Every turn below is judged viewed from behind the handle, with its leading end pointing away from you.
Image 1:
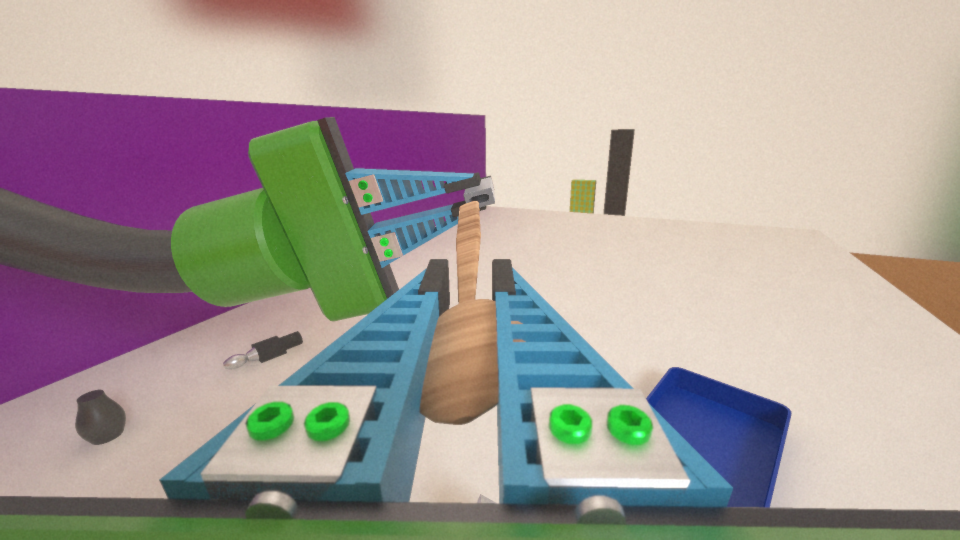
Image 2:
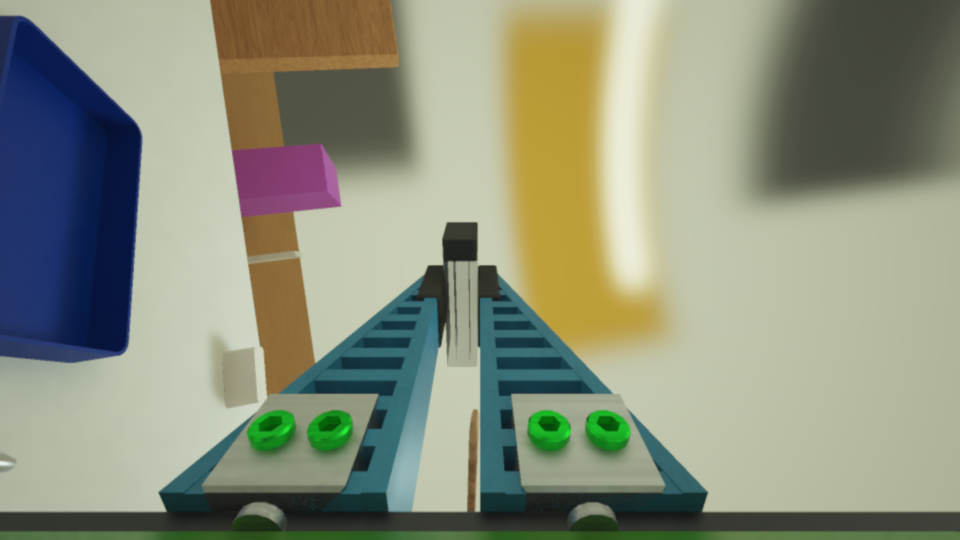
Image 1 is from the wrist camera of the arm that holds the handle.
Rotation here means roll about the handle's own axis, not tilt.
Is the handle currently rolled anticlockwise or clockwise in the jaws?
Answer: Anticlockwise
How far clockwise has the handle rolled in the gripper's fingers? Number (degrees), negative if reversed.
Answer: -18
